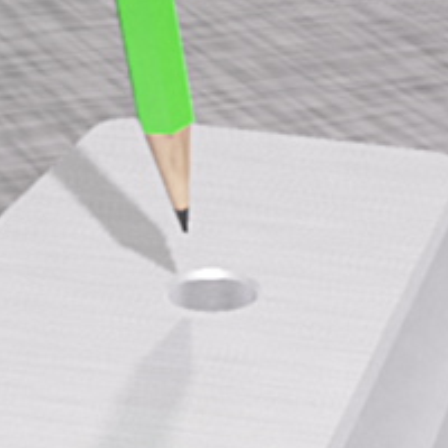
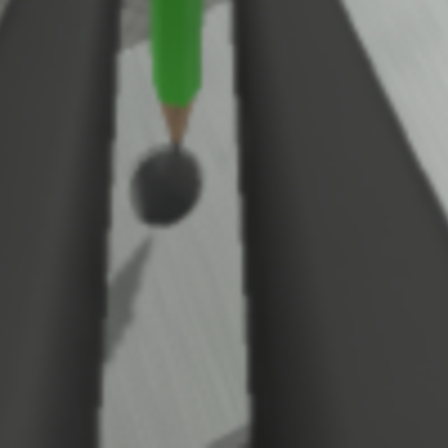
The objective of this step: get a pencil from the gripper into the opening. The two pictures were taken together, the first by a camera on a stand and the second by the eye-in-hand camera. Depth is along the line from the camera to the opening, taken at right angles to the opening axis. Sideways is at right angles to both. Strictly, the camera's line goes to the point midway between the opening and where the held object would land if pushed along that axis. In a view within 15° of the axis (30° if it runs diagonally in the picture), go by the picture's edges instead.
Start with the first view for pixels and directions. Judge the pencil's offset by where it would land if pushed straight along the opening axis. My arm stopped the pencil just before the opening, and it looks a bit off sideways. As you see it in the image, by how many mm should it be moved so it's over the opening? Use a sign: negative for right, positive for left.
-3.5 mm
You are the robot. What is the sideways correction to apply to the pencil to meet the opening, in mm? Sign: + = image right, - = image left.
+3.5 mm
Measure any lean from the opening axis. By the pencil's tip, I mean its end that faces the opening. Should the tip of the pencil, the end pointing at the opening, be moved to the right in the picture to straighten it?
No
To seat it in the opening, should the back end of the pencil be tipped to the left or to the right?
right
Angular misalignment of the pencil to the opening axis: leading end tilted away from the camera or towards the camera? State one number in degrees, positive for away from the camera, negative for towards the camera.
11
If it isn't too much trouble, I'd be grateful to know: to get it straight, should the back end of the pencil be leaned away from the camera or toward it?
Away
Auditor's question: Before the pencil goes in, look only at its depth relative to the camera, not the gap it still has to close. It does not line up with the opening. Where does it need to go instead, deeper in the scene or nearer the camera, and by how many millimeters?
Deeper in the scene, 3.2 mm
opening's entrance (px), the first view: (212, 290)
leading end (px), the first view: (185, 231)
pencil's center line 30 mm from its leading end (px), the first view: (148, 26)
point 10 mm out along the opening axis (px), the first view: (213, 220)
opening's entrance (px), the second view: (163, 185)
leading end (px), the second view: (176, 151)
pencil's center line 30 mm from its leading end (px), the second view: (176, 27)
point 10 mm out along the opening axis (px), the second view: (146, 149)
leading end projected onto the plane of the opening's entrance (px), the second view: (192, 187)
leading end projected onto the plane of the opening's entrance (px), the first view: (185, 301)
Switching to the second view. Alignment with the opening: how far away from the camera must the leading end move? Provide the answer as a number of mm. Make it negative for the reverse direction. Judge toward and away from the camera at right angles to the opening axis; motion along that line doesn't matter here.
2.7
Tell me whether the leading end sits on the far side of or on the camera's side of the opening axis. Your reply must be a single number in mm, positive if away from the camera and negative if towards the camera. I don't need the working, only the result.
-2.7
